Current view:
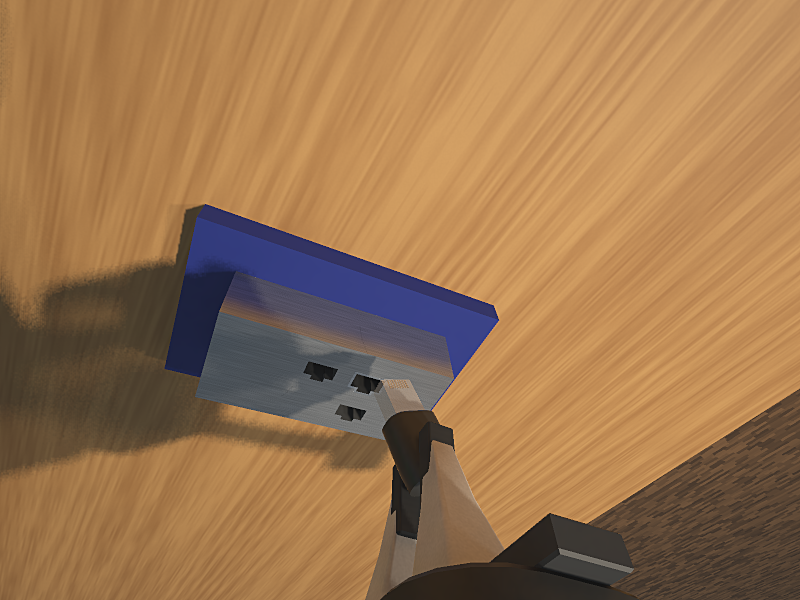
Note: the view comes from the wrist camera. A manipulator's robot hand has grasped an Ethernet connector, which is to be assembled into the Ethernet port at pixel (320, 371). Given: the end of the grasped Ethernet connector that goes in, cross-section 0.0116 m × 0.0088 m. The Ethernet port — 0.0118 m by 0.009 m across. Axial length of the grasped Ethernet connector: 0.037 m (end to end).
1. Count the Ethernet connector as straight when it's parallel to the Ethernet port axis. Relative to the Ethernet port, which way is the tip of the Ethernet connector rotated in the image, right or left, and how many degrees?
Left, 18.8 degrees
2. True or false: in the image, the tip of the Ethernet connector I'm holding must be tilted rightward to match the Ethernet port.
True
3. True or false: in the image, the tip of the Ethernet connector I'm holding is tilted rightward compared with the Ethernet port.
False
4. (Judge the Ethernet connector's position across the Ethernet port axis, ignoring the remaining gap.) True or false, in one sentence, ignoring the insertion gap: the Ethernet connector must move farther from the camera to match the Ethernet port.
True, it must move farther from the camera.
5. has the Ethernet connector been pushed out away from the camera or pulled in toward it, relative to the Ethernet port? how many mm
pulled in toward the camera, 11.7 mm
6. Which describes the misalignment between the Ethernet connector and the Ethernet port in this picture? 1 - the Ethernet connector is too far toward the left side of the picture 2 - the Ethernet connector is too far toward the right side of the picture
2
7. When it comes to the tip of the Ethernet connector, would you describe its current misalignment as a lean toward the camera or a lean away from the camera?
Toward
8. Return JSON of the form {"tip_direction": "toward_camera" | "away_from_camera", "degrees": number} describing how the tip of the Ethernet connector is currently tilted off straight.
{"tip_direction": "toward_camera", "degrees": 4.6}
